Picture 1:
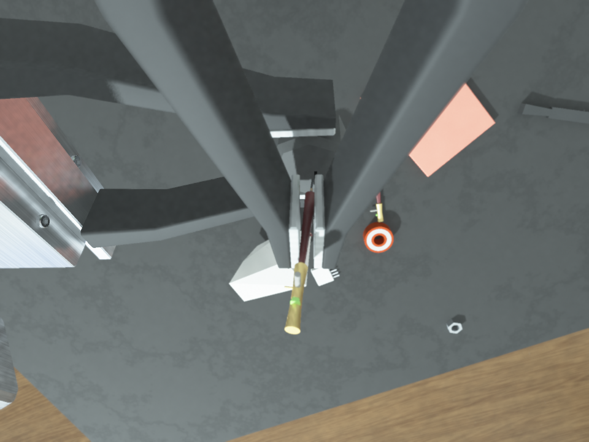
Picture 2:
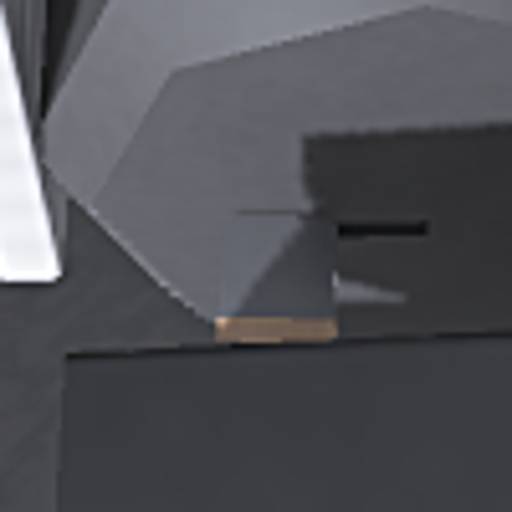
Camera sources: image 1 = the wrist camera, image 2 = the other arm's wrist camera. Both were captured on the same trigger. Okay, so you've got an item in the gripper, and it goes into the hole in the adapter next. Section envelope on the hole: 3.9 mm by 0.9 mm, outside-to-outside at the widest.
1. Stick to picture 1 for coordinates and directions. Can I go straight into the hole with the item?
No. Swing the item's rear end 6 deg to the right and 2 deg toward the viewer, pivoting on its tip. Shift the item 1.0 mm to the right and 2.8 mm toward the viewer. Then guide it straight in.
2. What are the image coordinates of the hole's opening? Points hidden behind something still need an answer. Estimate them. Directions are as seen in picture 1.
(315, 175)
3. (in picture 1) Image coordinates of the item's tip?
(312, 182)
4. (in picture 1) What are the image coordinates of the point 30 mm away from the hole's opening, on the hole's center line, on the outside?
(316, 256)
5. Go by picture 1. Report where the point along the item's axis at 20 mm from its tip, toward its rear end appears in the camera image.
(305, 233)
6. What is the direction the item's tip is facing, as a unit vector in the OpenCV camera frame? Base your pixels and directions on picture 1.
[0.13, -0.82, 0.56]
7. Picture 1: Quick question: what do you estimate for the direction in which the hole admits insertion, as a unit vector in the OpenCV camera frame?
[0.03, -0.80, 0.60]
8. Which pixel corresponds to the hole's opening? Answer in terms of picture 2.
(368, 229)
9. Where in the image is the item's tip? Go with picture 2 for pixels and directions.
(283, 221)
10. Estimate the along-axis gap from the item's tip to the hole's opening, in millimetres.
0.2
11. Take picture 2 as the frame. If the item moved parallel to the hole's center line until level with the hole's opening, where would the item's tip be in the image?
(283, 215)
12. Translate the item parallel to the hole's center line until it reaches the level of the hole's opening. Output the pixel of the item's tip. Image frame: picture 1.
(312, 181)
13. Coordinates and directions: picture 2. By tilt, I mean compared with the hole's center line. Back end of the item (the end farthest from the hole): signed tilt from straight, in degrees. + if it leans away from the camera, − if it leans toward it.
-6°
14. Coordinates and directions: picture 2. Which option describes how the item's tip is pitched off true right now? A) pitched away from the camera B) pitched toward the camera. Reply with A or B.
A
